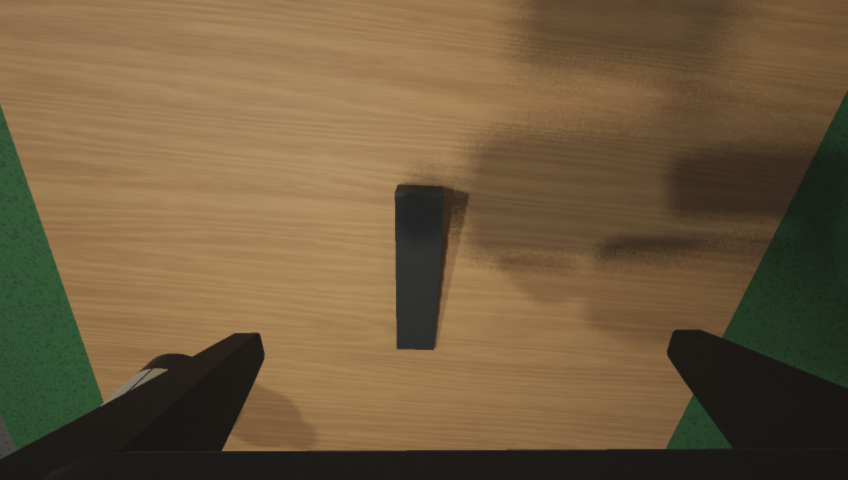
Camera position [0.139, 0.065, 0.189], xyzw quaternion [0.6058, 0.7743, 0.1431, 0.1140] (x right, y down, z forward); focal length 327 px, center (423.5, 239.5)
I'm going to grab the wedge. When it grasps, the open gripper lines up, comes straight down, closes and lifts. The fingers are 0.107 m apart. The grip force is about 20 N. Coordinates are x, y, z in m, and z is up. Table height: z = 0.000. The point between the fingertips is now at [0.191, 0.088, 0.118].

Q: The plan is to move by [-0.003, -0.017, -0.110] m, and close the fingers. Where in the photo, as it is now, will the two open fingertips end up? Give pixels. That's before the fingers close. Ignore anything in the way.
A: [322, 207] and [510, 205]

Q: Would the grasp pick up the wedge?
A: Yes.

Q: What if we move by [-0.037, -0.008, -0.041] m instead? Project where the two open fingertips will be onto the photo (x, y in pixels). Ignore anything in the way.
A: [301, 173] and [617, 170]

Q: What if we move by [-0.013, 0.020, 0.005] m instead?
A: [341, 332] and [787, 329]

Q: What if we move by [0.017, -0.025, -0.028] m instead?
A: [223, 316] and [525, 314]

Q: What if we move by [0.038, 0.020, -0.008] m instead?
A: [326, 431] and [648, 429]

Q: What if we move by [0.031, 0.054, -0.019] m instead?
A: [429, 408] and [725, 406]

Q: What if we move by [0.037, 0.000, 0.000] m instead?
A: [254, 441] and [608, 439]

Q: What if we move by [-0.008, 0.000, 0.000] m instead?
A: [264, 320] and [685, 317]
